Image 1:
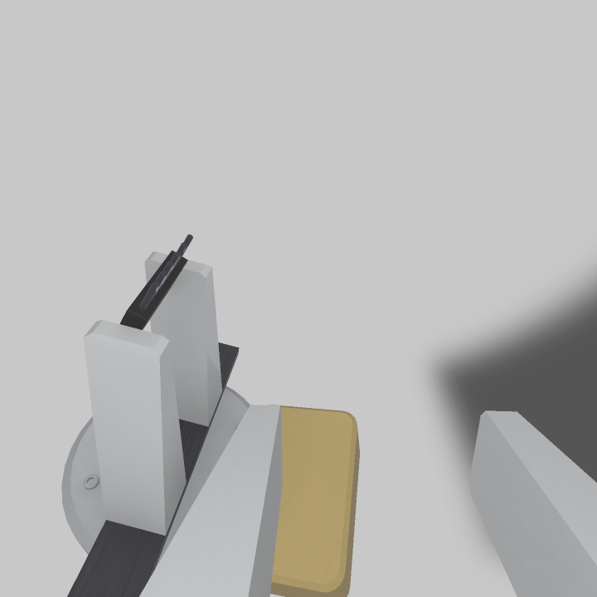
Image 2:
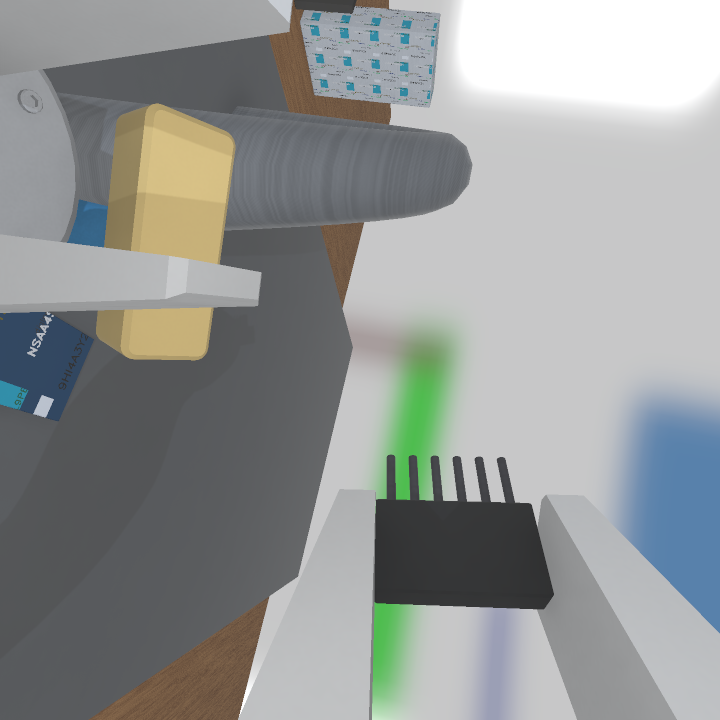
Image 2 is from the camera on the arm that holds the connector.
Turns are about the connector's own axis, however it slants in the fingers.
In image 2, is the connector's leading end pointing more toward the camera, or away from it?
Away
